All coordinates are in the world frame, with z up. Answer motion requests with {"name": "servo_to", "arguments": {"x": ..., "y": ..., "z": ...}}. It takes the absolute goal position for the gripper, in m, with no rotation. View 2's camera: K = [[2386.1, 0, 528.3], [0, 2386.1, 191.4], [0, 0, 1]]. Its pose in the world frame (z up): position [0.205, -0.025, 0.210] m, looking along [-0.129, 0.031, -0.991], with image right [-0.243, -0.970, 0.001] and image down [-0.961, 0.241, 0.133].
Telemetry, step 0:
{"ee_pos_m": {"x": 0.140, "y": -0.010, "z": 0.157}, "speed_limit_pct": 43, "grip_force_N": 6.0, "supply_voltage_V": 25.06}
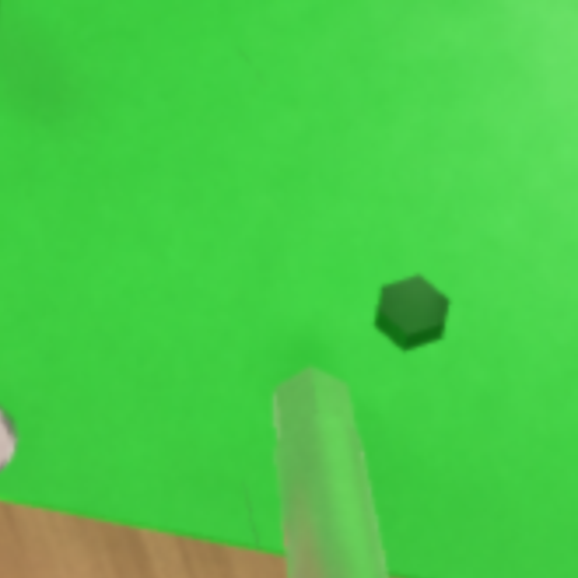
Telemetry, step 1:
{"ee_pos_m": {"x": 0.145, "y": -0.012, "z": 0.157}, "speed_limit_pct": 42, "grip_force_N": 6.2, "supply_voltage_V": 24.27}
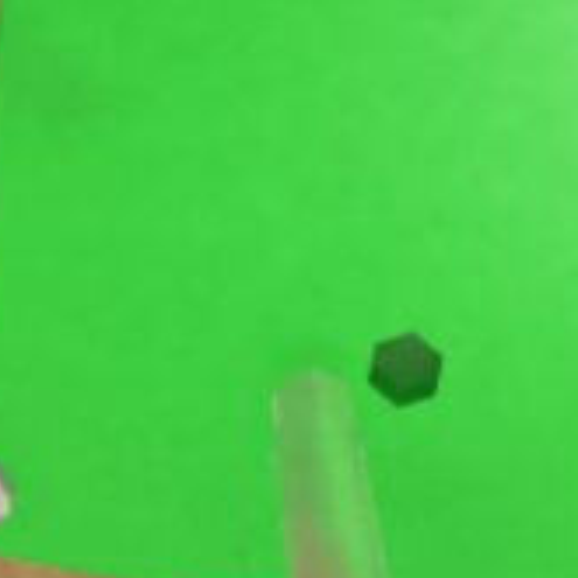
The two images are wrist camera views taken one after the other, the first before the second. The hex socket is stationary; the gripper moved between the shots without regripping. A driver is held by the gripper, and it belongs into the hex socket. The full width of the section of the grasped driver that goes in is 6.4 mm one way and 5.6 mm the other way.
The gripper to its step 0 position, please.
{"name": "servo_to", "arguments": {"x": 0.140, "y": -0.010, "z": 0.157}}
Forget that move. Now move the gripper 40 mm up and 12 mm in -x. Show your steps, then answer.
Now at {"x": 0.145, "y": -0.012, "z": 0.157}
Move by {"x": -0.012, "y": 0.000, "z": 0.040}
x: 0.145 - 0.012 = 0.133
y: -0.012 + 0.000 = -0.012
z: 0.157 + 0.040 = 0.197
=> {"name": "servo_to", "arguments": {"x": 0.133, "y": -0.012, "z": 0.197}}
